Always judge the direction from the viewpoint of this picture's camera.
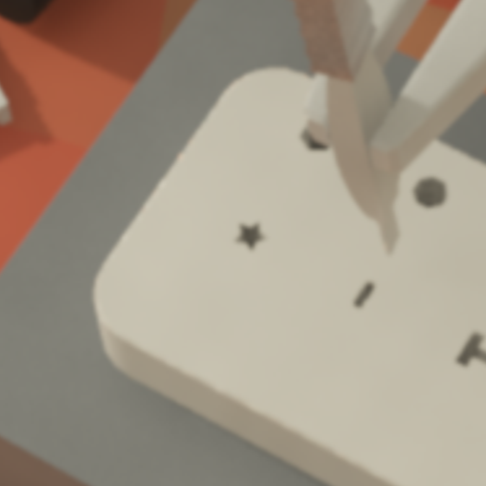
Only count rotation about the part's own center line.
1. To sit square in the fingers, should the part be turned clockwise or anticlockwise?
Clockwise
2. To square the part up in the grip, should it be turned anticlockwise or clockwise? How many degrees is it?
Clockwise, 9.6°
